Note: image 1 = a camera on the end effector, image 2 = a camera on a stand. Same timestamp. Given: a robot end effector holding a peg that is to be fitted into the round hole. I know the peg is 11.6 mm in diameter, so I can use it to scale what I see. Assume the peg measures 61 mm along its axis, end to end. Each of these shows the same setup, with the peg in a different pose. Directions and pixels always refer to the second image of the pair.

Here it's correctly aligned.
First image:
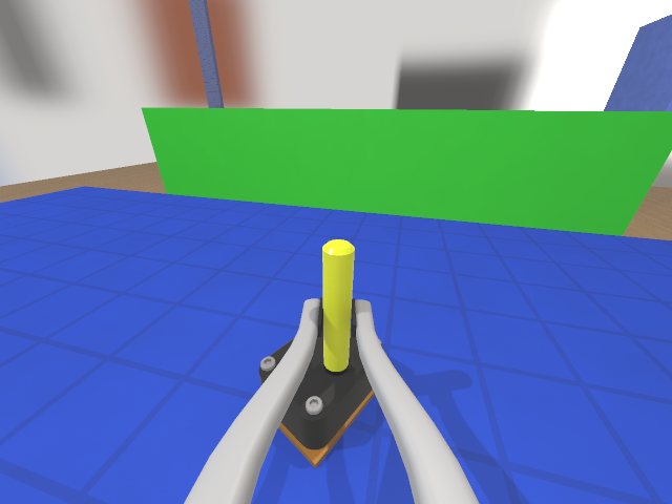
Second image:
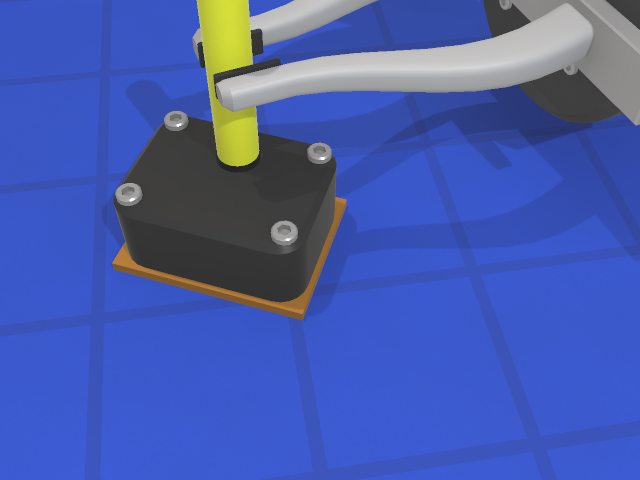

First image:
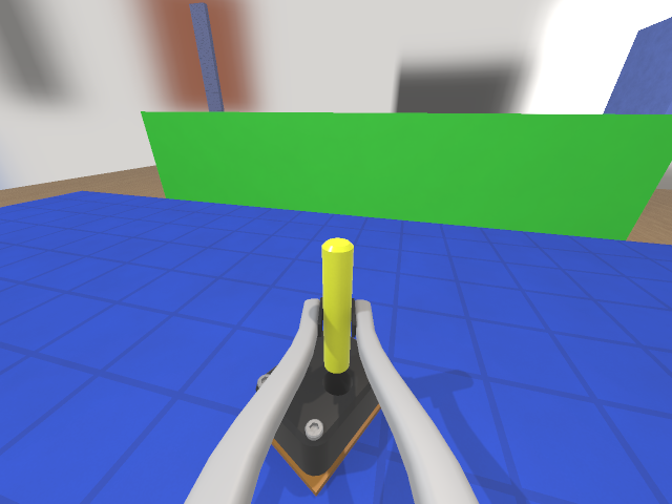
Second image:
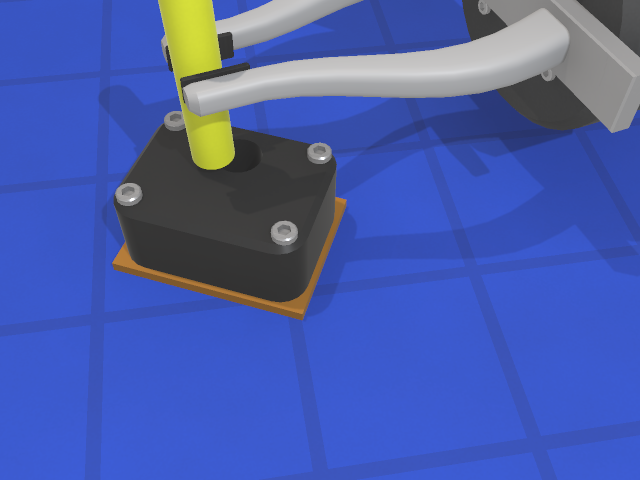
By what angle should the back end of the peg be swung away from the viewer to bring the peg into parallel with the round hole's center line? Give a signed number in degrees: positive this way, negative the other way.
1
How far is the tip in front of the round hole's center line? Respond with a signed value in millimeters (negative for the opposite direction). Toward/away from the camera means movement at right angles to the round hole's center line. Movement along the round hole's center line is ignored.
2
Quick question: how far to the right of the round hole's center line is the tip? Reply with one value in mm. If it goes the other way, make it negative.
-7
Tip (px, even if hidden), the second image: (214, 157)
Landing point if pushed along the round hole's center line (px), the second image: (215, 163)
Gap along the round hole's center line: 2 mm

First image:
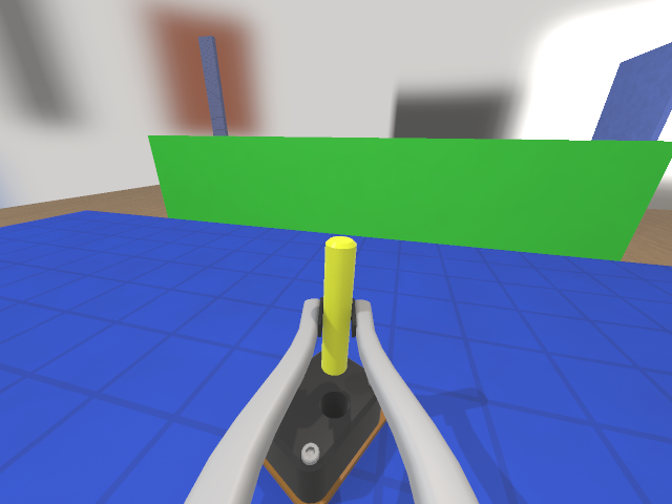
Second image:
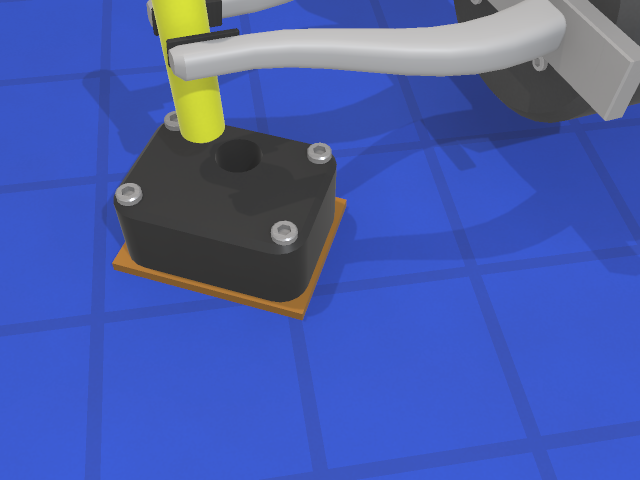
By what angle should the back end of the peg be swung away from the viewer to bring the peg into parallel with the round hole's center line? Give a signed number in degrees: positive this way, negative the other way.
-1
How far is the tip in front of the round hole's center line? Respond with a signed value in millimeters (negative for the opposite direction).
2
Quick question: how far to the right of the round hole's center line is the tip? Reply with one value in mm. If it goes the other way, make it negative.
-9
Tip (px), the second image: (203, 132)
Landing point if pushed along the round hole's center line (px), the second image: (208, 165)
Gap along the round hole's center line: 12 mm
